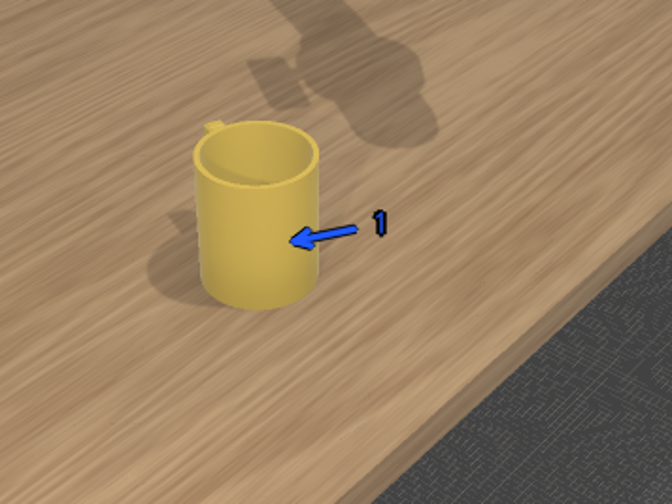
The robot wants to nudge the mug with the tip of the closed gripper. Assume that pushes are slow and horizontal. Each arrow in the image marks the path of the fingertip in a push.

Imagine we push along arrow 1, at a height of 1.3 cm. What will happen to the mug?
It slides along with almost no turn.
